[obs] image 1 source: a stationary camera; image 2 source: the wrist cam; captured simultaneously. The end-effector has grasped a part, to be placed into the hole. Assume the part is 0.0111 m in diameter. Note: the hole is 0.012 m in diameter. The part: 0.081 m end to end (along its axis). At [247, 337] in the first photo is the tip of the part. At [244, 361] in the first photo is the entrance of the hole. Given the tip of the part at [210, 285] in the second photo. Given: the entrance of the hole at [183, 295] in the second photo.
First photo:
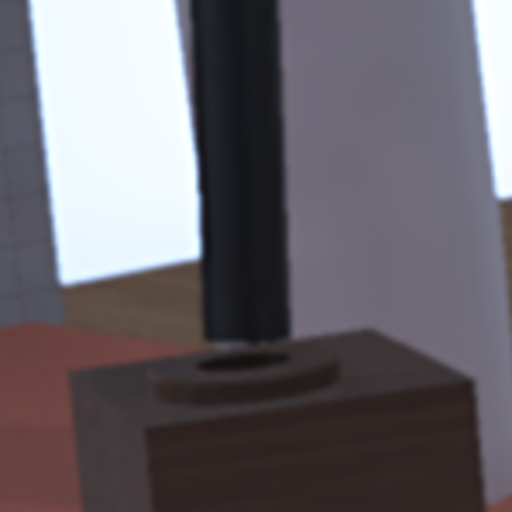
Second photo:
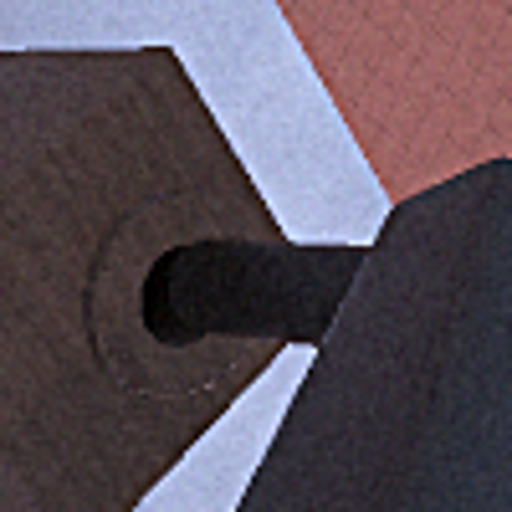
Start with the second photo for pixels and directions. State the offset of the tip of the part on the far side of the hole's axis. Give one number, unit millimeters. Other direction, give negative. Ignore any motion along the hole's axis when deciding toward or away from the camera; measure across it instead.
+1.2
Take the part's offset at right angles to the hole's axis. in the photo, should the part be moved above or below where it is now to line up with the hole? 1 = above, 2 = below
2
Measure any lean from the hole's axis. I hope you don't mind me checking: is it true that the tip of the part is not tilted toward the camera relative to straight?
Yes
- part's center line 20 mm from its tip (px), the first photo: [241, 174]
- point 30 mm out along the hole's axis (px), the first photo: [220, 119]
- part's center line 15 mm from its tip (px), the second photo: [280, 291]
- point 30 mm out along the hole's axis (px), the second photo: [339, 321]
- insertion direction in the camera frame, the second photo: [-0.70, 0.08, 0.71]
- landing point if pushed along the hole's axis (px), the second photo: [194, 282]
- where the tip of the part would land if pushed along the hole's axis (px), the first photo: [250, 364]
